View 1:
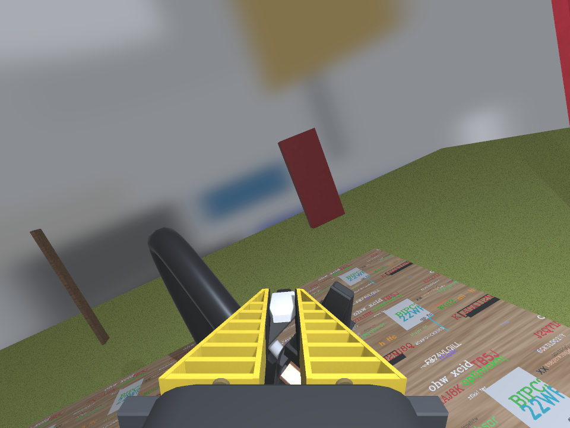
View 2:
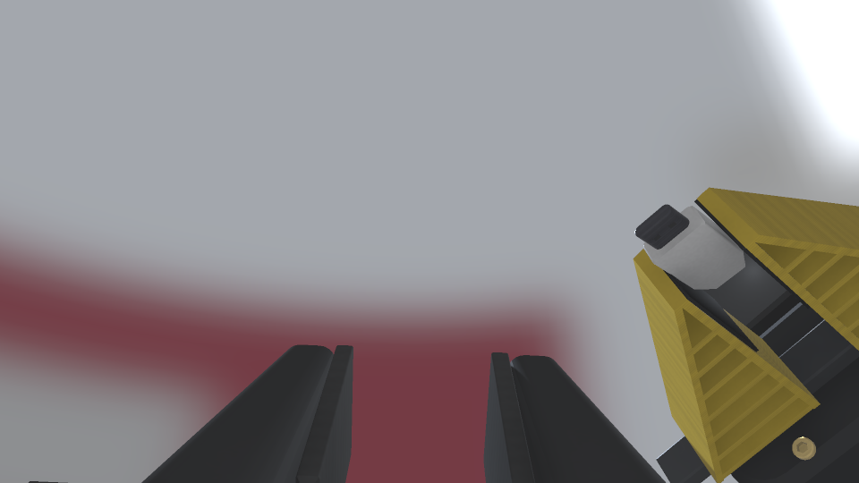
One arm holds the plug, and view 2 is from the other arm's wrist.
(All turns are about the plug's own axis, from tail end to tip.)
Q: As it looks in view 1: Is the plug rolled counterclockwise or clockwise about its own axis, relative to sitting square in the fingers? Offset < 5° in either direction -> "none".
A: Counterclockwise
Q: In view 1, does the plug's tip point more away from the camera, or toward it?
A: Away
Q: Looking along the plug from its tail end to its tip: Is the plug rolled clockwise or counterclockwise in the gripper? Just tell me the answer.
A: Counterclockwise
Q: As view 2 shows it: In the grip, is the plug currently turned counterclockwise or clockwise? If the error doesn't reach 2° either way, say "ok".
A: Clockwise
